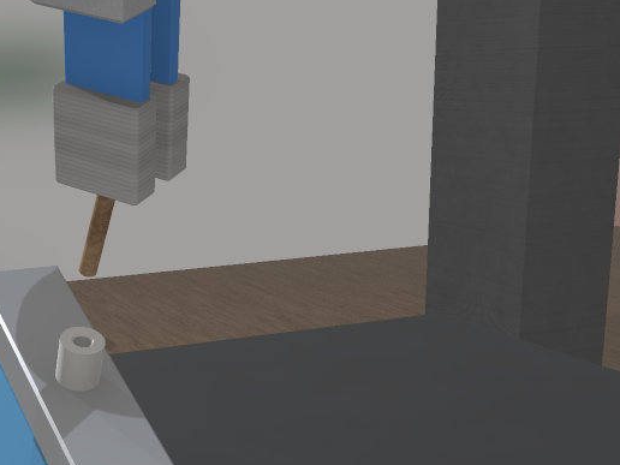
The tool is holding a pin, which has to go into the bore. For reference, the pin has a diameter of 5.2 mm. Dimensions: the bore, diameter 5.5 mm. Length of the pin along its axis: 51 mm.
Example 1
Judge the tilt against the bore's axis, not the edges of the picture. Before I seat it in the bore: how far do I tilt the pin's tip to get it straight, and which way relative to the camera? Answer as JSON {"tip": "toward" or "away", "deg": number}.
{"tip": "away", "deg": 2}

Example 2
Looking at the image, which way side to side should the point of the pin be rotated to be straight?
Right

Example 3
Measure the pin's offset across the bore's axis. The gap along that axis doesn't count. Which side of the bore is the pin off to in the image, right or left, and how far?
Left, 1 mm

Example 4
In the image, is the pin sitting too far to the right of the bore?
No
